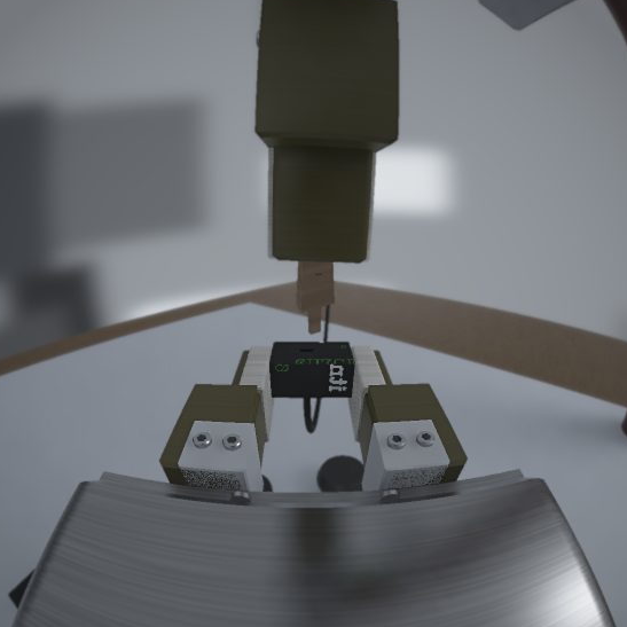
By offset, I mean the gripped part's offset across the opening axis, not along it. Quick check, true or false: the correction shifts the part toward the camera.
False
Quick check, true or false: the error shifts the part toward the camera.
True
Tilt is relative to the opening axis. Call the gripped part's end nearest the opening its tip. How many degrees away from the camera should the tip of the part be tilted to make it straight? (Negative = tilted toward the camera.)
-21°
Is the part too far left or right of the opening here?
right
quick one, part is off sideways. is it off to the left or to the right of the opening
to the right
